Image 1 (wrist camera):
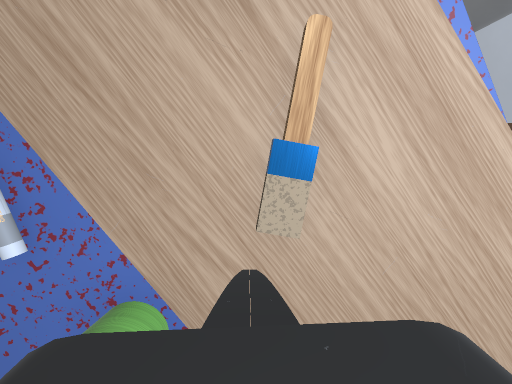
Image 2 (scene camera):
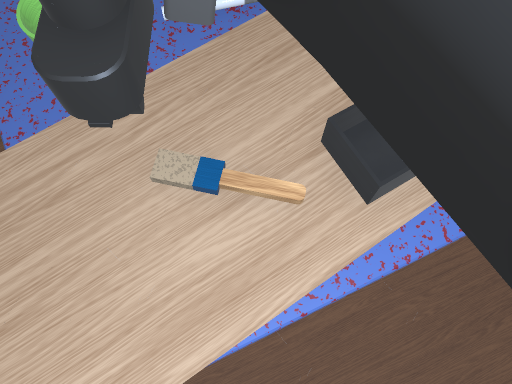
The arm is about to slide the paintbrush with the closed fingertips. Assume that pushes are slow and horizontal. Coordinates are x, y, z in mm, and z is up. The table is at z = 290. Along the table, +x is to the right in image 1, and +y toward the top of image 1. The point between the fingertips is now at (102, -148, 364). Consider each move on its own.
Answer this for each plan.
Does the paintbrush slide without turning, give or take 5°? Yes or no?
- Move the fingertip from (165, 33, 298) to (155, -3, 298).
Yes
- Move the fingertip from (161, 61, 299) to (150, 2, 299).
Yes
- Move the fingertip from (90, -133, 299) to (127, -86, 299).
No
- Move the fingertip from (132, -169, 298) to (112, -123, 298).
No
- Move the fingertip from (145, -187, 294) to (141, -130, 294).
Yes
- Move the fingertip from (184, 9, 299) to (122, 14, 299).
No
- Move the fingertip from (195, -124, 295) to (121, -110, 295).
No
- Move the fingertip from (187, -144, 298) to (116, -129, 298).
No
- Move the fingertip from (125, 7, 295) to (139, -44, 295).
No
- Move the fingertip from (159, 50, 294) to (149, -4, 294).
Yes
